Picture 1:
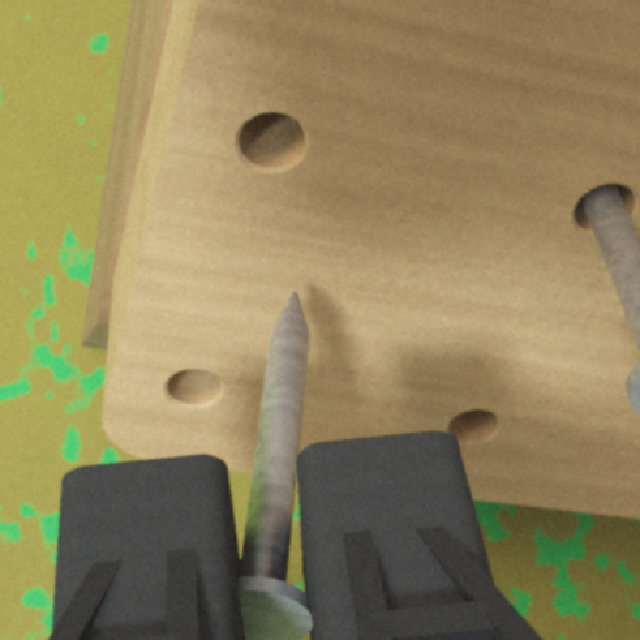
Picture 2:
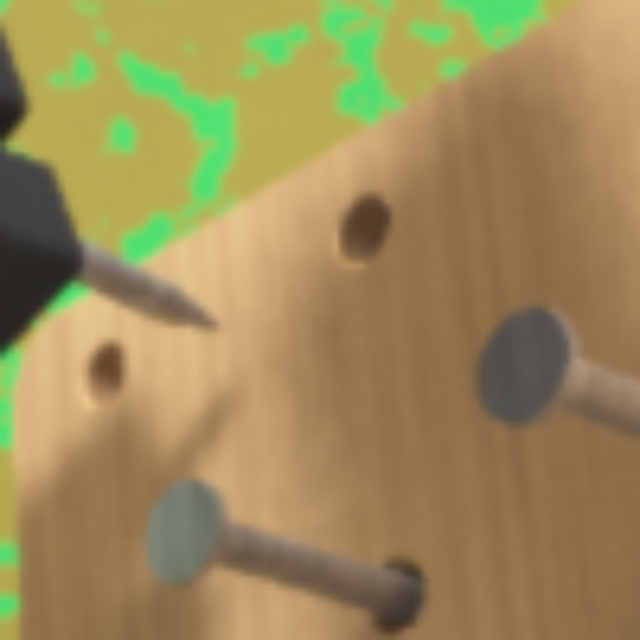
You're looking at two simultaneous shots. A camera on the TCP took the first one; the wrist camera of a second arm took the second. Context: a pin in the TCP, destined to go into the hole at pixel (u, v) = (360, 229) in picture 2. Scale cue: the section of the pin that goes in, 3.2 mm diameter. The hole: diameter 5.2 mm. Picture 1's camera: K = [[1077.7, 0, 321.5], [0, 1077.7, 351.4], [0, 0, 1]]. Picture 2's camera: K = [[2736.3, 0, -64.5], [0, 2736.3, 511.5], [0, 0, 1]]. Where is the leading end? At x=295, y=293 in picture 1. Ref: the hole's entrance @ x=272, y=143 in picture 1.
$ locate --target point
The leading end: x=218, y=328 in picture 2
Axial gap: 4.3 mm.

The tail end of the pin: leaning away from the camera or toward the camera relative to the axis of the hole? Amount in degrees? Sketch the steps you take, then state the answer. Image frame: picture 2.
If it were straight, the pin would be seen about 51° from end-on
It's seen about 58° from end-on
Its tail end leans 58 - 51 = 7° away from the camera, so its leading end points toward the camera
=> Away, 7°
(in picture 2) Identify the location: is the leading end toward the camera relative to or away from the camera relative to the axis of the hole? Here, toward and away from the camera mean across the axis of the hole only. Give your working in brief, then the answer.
Picture 2: leading end at x=218, y=328, hole at x=360, y=229
Picture 1: leading end at x=295, y=293, hole at x=272, y=143
Let g be the gap along the axis, d the offset away from picture 2's camera, and s the offset downward in picture 2
s ≈ 10.8 mm
In picture 2 it looks 7.0 mm out along the axis: 0.76 g + 0.65 d - 0.02 s = 7.0
In picture 1 it looks 0.9 mm across the axis (right is positive): -0.83 d + 0.55 s = 0.9
Solving: g = 4.3 mm, d = 6.1 mm
=> Away
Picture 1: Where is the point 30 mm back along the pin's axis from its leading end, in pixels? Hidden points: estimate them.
x=259, y=609
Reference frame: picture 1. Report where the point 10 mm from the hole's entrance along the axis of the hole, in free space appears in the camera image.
x=278, y=224
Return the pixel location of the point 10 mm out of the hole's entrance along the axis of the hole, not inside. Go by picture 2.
x=263, y=189
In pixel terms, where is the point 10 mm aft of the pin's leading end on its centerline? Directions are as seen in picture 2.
x=116, y=278
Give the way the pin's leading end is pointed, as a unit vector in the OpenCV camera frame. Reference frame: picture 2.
[0.81, 0.34, 0.48]
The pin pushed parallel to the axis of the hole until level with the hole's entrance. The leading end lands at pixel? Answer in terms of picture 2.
x=259, y=343
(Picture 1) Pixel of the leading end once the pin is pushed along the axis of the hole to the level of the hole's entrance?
x=291, y=259
